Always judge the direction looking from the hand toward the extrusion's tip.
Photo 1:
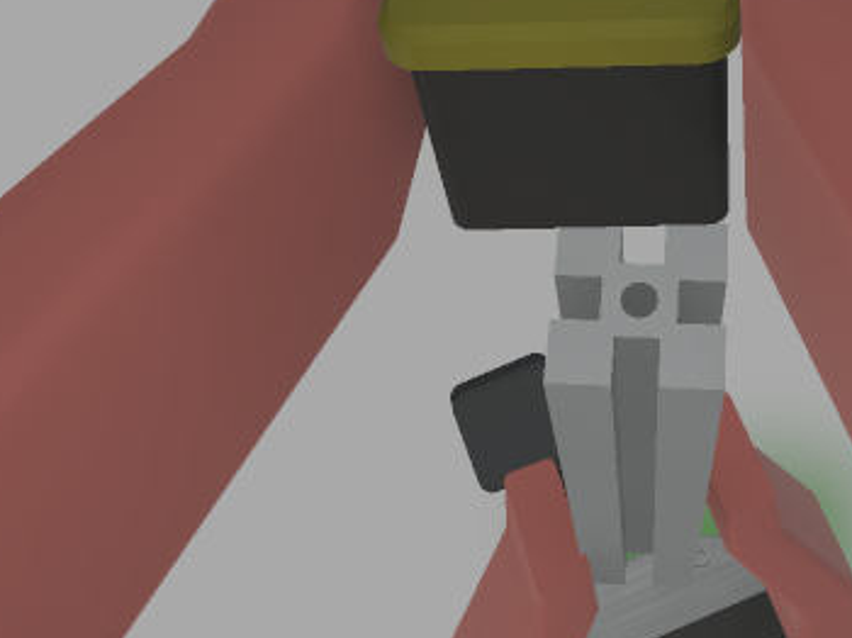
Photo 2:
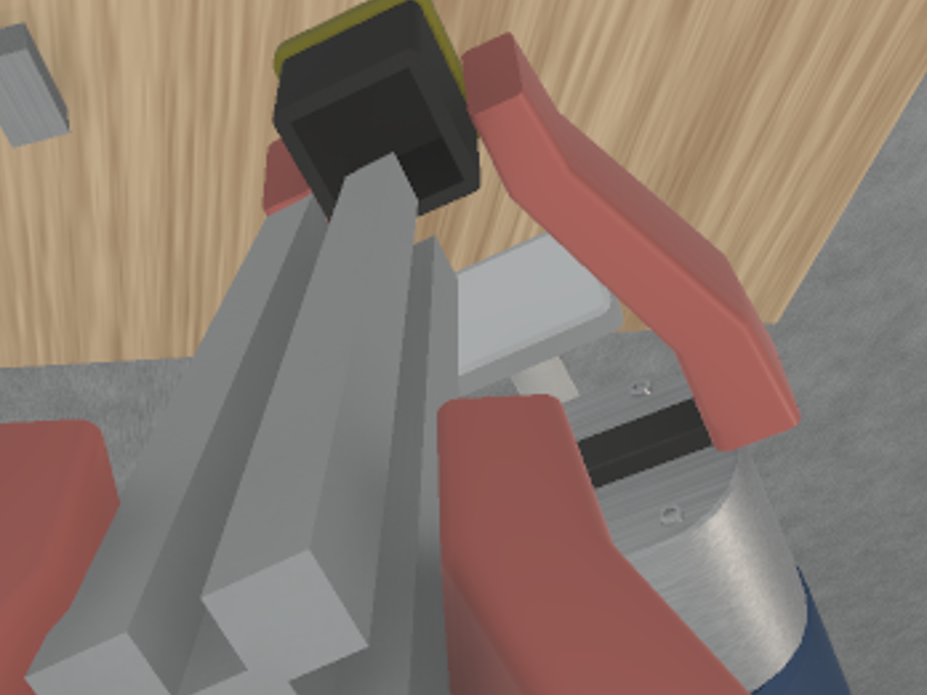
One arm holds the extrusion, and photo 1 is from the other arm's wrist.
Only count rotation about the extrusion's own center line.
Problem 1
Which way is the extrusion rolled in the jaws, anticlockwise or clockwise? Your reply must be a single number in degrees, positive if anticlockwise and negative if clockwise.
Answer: 23
